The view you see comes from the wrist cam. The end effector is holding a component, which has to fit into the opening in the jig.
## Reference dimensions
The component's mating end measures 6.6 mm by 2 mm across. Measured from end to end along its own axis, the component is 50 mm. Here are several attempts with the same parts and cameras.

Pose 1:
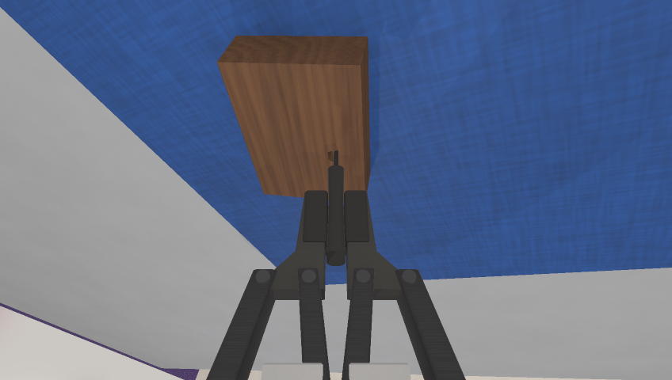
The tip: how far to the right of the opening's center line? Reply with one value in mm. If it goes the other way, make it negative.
2.1
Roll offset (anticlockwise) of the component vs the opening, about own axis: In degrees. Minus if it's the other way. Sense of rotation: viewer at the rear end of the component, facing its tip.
-5

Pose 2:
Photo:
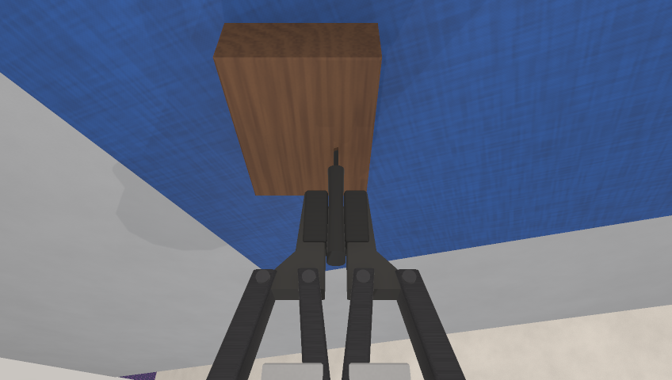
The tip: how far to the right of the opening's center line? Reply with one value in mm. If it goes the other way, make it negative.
0.0
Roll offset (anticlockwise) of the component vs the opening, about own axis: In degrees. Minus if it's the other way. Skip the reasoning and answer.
0

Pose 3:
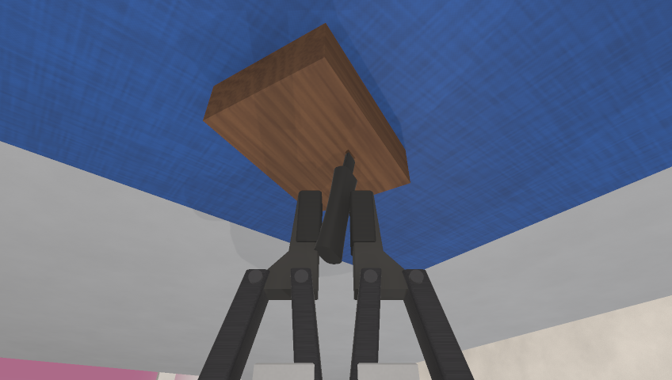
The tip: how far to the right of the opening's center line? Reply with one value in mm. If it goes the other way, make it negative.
0.0
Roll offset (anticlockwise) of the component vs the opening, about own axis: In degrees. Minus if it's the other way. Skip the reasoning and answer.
1

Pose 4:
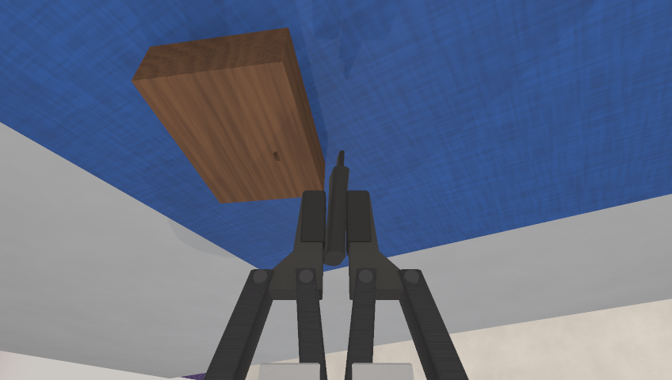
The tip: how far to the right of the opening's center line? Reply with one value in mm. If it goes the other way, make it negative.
27.9
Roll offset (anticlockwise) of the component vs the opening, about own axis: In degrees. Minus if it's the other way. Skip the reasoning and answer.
-25

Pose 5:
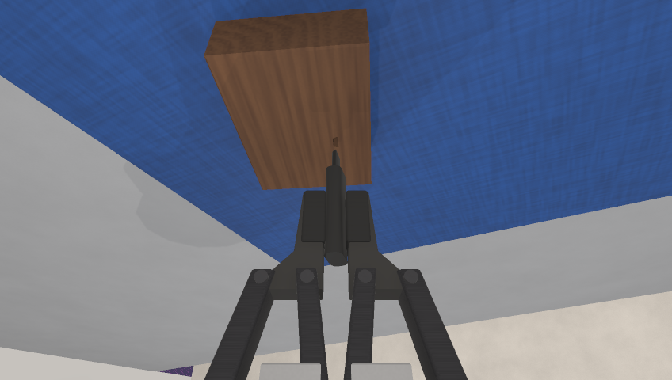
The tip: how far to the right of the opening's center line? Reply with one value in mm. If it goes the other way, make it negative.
0.1
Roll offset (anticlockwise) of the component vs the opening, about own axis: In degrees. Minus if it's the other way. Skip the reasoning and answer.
11
